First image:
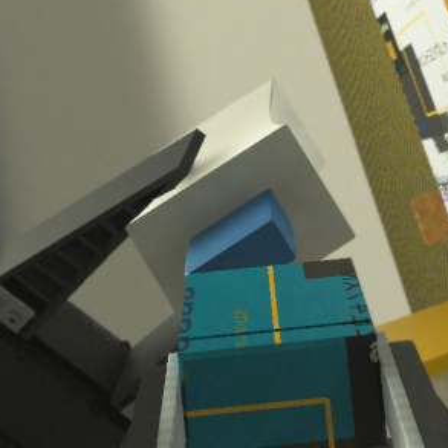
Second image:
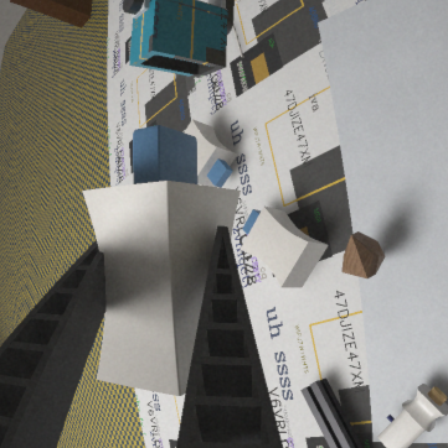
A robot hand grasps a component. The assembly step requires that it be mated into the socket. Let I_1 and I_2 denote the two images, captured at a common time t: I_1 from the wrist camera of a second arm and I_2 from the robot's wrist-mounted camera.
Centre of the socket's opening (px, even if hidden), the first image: (273, 312)
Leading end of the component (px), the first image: (241, 267)
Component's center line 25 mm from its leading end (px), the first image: (240, 226)
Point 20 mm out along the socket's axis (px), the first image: (269, 263)
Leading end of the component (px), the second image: (166, 133)
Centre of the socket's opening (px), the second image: (178, 65)
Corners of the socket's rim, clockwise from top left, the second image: (139, 64), (155, 54), (216, 67), (197, 75)
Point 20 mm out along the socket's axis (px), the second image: (176, 113)
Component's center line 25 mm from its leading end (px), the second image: (167, 200)
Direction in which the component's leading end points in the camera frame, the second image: [-0.03, -1.00, -0.07]
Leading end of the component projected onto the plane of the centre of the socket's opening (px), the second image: (168, 59)
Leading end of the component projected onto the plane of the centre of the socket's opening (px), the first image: (242, 338)

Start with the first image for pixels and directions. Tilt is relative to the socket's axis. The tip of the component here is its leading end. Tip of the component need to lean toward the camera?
No

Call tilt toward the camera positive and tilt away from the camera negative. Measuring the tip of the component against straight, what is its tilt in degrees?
+3°

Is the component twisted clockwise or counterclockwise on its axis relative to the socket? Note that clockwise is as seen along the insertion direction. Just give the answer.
Clockwise

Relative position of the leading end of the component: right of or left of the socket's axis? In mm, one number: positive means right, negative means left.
-6.7

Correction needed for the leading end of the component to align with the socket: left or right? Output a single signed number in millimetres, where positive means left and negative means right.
-6.7

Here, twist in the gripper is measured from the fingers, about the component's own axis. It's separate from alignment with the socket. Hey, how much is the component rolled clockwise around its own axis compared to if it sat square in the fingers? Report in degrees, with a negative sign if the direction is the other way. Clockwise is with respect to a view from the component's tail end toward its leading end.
-21

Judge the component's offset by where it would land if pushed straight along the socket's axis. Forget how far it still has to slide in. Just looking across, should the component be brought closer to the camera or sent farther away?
closer

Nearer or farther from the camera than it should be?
farther
